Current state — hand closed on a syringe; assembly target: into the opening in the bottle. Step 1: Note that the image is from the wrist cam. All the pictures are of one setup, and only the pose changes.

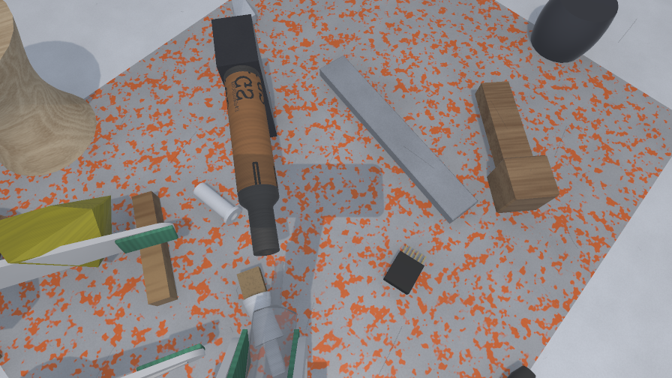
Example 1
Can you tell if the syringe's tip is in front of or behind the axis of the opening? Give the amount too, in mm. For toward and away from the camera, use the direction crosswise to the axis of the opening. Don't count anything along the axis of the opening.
1 mm behind
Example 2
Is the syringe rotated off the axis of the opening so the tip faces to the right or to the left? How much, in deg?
13° right
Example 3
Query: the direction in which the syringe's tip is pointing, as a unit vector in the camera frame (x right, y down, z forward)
[0.00, -0.84, 0.55]

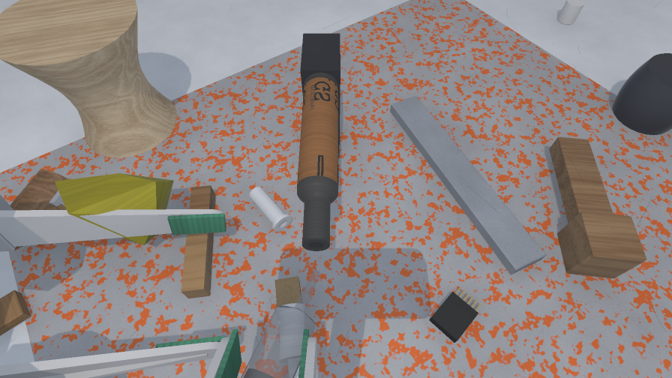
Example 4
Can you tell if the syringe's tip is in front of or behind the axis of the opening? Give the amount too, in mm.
17 mm behind
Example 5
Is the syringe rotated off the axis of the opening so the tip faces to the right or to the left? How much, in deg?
21° right
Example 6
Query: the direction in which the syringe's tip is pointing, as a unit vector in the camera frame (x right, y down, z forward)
[0.36, -0.70, 0.62]

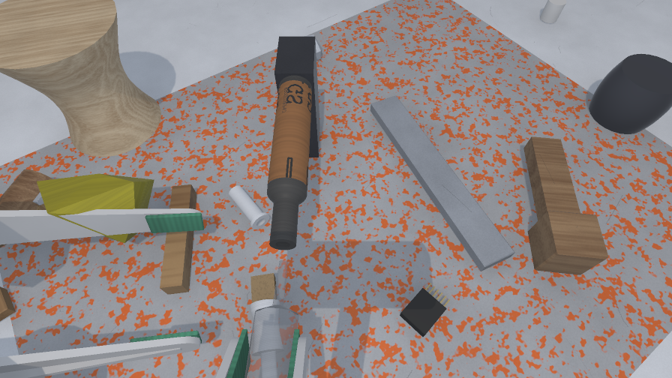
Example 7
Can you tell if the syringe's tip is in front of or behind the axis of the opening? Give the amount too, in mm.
6 mm behind
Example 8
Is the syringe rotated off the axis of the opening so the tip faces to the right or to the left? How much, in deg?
2° right
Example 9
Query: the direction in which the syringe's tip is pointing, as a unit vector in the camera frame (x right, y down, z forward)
[0.04, -0.84, 0.54]

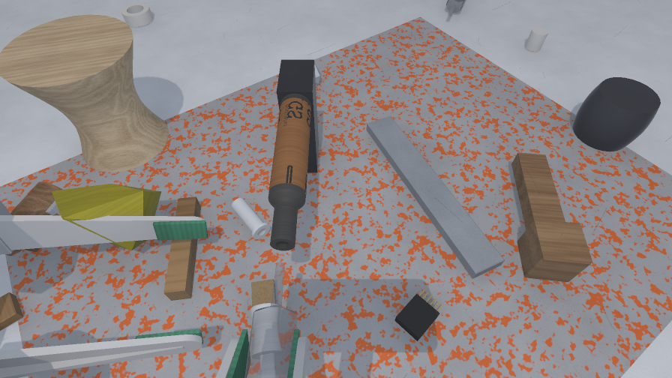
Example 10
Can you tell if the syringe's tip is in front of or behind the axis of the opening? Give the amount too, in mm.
0 mm
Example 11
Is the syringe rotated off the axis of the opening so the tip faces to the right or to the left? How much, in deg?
0°
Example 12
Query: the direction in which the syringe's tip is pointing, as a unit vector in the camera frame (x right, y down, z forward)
[0.00, -0.80, 0.60]

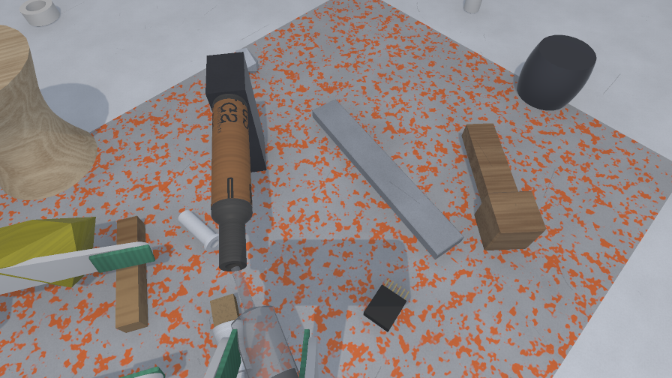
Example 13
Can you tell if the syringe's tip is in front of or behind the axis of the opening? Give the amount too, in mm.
1 mm behind
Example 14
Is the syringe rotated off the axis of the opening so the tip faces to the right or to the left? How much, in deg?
17° left
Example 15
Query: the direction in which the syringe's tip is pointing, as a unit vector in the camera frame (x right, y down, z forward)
[-0.44, -0.77, 0.46]

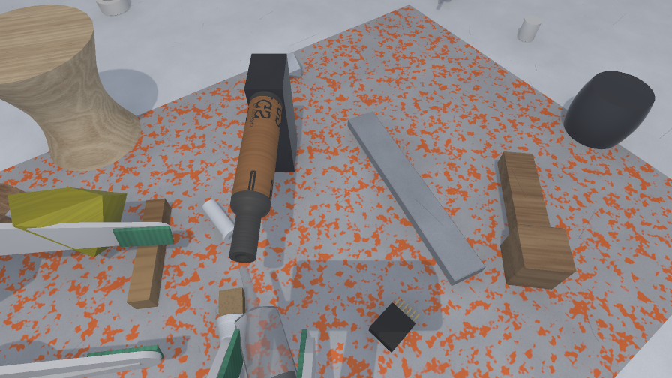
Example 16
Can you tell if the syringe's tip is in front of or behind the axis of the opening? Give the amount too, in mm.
3 mm behind
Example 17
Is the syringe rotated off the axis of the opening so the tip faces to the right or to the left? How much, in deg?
21° left
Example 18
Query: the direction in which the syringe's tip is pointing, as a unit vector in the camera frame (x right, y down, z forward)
[-0.37, -0.78, 0.50]

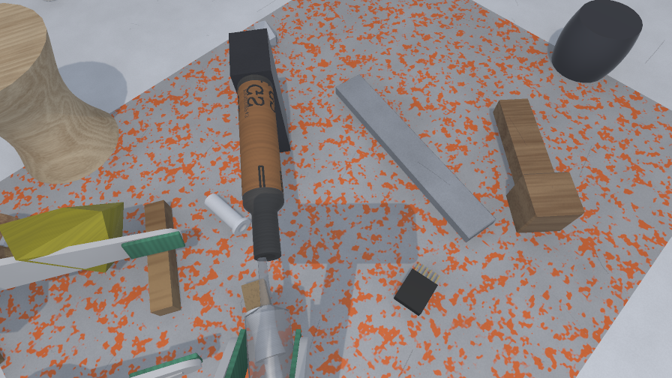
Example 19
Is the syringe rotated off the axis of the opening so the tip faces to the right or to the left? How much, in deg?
1° left
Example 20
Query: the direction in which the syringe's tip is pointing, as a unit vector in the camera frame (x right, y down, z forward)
[-0.17, -0.91, 0.37]

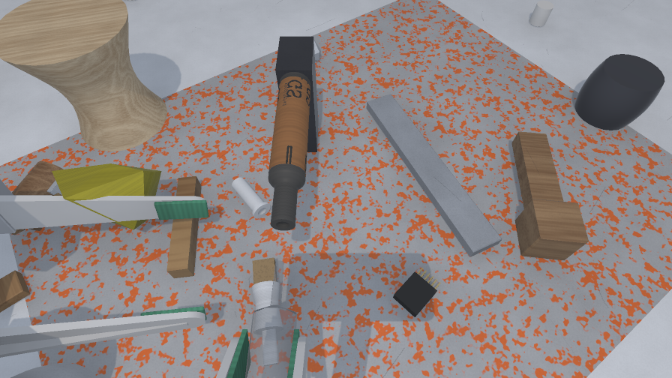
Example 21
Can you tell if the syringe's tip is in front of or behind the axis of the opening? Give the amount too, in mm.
0 mm
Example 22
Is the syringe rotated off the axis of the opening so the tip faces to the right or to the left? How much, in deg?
0°
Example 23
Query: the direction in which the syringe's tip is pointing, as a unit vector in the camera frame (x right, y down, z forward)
[0.00, -0.84, 0.55]
